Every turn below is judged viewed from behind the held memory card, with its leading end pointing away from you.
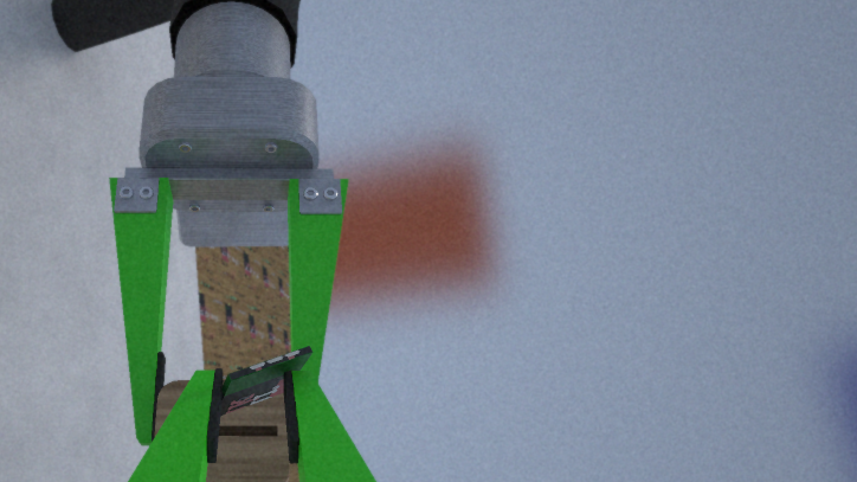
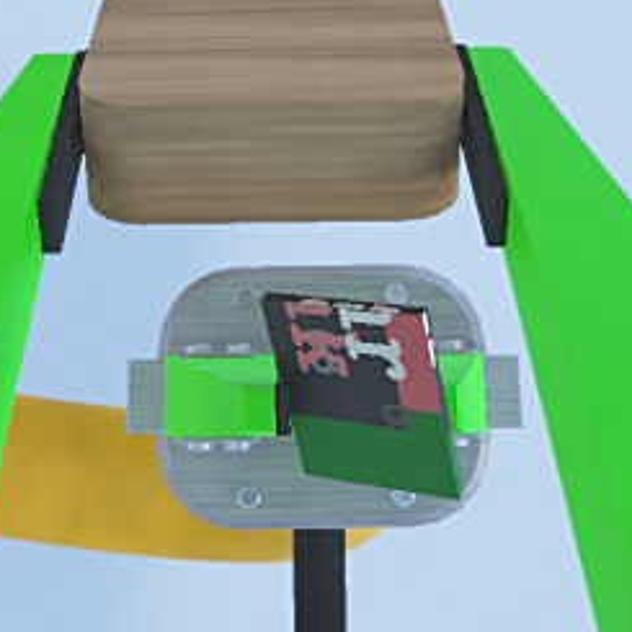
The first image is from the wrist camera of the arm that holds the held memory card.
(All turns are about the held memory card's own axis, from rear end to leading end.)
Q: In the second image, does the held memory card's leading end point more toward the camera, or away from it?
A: Toward
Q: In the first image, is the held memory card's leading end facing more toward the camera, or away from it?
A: Away
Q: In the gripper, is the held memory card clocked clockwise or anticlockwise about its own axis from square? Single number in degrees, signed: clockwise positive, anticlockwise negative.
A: -24
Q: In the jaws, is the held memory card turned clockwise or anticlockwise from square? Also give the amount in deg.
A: Anticlockwise, 24 degrees
